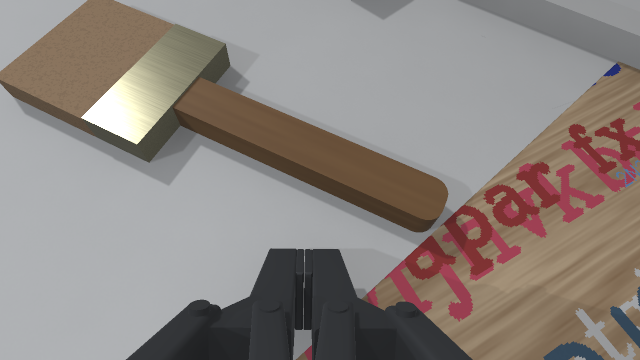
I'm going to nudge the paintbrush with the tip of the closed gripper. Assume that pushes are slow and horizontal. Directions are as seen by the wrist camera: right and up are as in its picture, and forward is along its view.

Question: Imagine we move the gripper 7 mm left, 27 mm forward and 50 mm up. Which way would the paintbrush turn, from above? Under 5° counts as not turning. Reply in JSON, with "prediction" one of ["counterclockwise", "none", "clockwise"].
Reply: {"prediction": "counterclockwise"}

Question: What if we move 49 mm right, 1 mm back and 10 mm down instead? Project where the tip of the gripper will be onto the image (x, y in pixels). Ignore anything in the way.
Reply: (455, 306)
